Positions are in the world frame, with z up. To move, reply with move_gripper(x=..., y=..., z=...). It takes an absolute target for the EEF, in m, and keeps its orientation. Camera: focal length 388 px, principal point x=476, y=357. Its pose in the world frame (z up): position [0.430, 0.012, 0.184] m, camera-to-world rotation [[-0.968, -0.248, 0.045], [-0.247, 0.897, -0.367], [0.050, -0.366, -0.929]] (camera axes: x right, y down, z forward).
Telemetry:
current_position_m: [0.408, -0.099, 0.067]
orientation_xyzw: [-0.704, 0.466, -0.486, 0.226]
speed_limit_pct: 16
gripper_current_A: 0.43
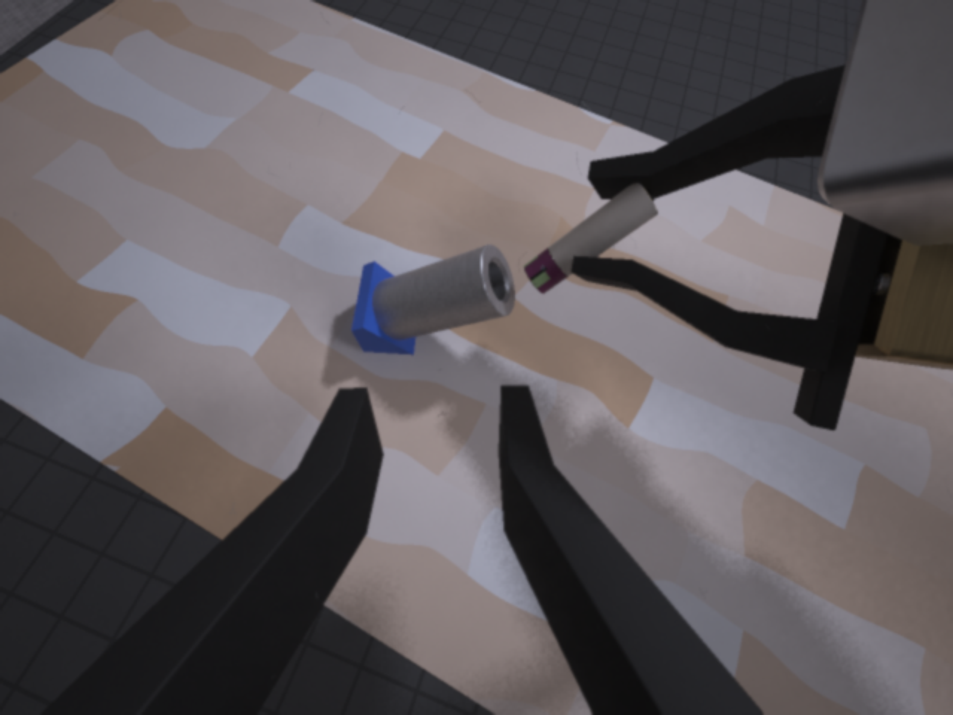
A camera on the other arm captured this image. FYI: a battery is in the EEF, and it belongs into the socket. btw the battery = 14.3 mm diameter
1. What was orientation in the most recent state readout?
[-0.704, 0.466, -0.486, 0.226]
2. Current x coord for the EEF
0.408 m
